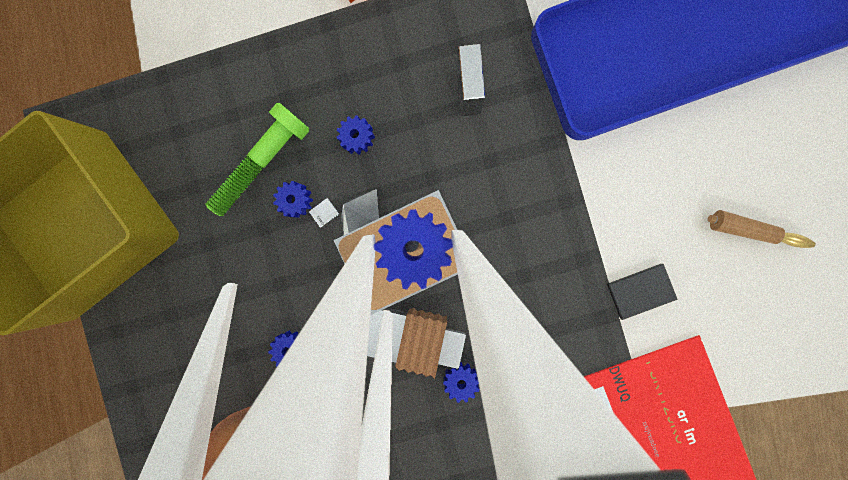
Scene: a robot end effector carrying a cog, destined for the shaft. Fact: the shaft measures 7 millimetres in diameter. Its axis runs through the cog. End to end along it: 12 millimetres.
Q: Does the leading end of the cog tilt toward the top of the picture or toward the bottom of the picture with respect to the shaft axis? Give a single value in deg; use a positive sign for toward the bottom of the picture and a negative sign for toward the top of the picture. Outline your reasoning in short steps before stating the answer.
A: Leading end at (414, 246)
10 mm back along its center line: (413, 250)
If it were straight, that would be at (412, 246)
The difference has a component of 3.1 px toward the bottom of the picture
At about 2.85 px/mm, that's 3.1 / 2.85 = 1.1 mm
Its back end leans asin(1.1 / 10) = 6° that way, so its leading end points toward the top of the picture
Answer: -6
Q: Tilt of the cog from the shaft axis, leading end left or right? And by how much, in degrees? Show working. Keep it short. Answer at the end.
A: Leading end at (414, 246)
10 mm back along its center line: (413, 250)
If it were straight, that would be at (412, 246)
The difference has a component of 0.4 px right
At about 2.84 px/mm, that's 0.4 / 2.84 = 0.1 mm
Its back end leans asin(0.1 / 10) = 1° that way, so its leading end points left
Answer: Left, 1°
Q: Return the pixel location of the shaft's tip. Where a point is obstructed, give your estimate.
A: (409, 243)
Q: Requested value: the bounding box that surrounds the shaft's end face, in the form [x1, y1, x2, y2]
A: [400, 233, 418, 252]
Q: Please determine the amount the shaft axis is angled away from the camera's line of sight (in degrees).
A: 5°
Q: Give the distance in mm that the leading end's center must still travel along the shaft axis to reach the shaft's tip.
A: Can't tell exactly from nearly end-on: about 0 to 7 mm. A side view would settle it.
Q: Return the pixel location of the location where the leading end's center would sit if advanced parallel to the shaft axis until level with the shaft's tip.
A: (415, 246)
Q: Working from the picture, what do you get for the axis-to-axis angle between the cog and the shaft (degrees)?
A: 6°
